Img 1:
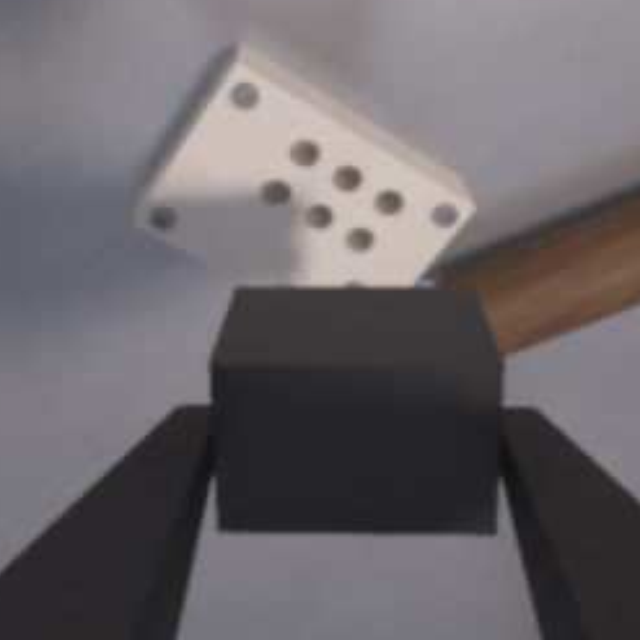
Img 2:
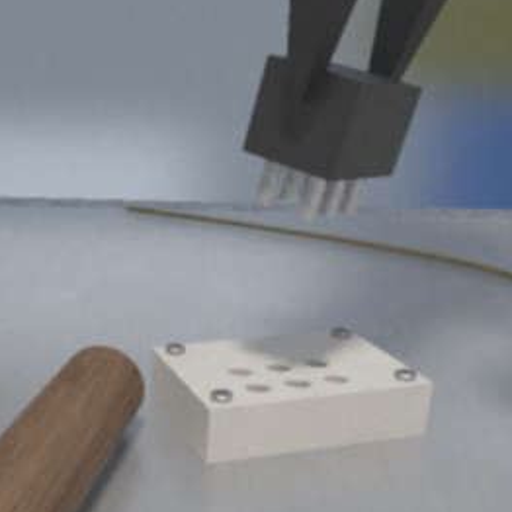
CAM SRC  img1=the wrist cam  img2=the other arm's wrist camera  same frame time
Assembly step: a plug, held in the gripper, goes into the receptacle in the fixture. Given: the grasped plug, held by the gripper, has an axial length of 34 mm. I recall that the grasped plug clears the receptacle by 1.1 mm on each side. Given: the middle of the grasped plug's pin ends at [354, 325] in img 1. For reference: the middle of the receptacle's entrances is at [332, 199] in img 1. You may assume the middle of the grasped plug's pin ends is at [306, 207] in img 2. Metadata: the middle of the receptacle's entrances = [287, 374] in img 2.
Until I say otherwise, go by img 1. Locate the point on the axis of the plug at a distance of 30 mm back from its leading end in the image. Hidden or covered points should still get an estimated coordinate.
[355, 432]
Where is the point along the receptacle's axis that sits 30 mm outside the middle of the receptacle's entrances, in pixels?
[342, 272]
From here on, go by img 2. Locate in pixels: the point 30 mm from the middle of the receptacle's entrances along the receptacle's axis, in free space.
[297, 270]
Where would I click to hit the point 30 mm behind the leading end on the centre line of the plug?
[343, 88]
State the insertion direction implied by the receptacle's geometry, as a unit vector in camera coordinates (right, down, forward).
[-0.02, 0.91, 0.42]
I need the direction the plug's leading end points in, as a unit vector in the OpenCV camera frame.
[-0.21, 0.87, 0.45]
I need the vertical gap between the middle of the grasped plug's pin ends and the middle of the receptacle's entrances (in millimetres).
47 mm
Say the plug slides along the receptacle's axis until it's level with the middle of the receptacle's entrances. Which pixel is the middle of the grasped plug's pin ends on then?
[289, 375]
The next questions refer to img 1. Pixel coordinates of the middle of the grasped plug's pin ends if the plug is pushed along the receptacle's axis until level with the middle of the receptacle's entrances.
[334, 196]
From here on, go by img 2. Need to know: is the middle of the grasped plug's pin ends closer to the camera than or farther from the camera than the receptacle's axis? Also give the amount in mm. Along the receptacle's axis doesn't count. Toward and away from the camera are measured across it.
closer, 1 mm
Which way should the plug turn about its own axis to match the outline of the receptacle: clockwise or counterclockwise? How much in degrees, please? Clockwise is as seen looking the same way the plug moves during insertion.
clockwise, 35°
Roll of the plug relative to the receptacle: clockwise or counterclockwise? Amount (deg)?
counterclockwise, 35°
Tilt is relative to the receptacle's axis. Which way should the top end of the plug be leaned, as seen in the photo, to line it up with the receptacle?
Left
